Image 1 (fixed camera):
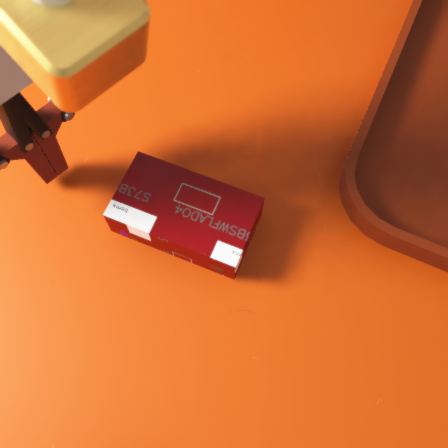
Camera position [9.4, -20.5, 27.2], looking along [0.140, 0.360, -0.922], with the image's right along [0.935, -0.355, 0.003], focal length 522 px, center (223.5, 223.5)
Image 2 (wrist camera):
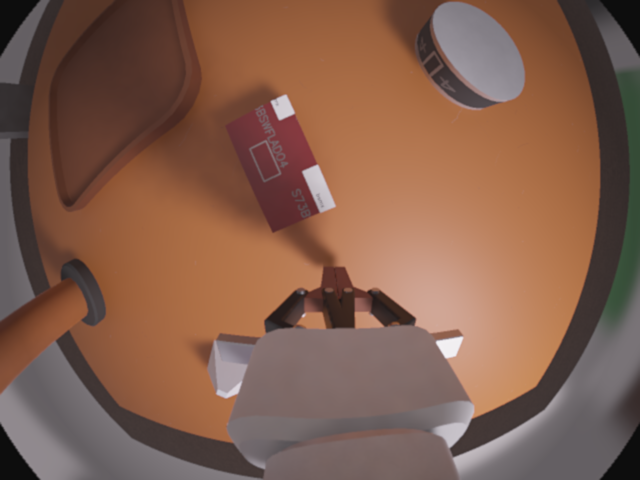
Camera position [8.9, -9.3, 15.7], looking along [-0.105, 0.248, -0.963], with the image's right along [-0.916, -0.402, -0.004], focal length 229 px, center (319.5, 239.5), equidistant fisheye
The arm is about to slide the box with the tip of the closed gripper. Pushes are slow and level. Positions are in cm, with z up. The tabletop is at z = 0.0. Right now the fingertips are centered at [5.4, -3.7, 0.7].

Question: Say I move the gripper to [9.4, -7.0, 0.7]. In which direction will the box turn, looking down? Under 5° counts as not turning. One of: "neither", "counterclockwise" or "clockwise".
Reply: neither
